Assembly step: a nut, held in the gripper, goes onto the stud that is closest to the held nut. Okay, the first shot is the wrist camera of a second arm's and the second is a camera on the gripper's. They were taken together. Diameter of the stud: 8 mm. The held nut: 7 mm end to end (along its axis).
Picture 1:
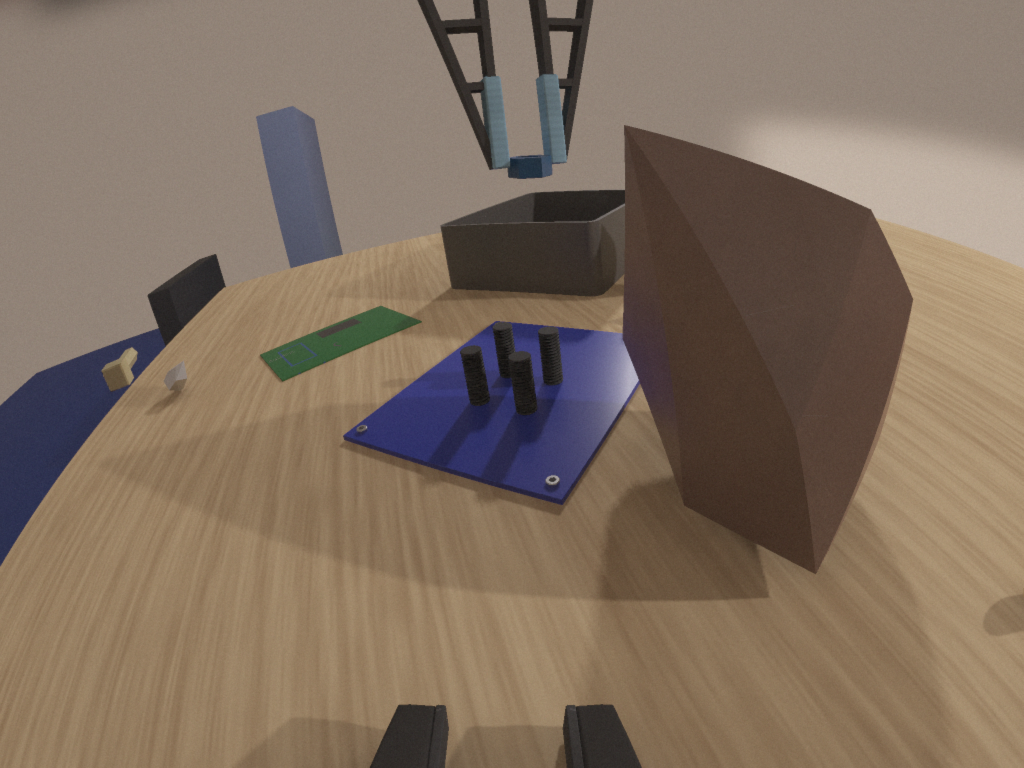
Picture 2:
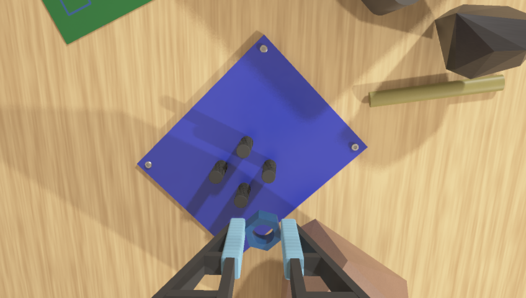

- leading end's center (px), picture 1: [530, 176]
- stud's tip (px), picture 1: [548, 330]
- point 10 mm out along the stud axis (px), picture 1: [545, 304]
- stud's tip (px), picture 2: [268, 176]
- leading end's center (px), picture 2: [263, 225]
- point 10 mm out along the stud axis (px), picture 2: [267, 183]
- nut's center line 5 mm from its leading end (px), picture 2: [263, 232]
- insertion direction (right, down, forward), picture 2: [0.05, -0.26, 0.96]
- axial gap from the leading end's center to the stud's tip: 56.5 mm
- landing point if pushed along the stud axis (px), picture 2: [268, 178]
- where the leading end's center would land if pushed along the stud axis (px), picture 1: [548, 330]
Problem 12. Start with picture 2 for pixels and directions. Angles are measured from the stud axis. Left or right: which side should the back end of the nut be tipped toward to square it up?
Left
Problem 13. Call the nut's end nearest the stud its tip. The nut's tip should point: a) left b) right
b
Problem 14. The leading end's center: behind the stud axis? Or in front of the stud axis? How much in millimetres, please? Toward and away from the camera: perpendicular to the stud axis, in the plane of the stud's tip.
behind, 0.7 mm
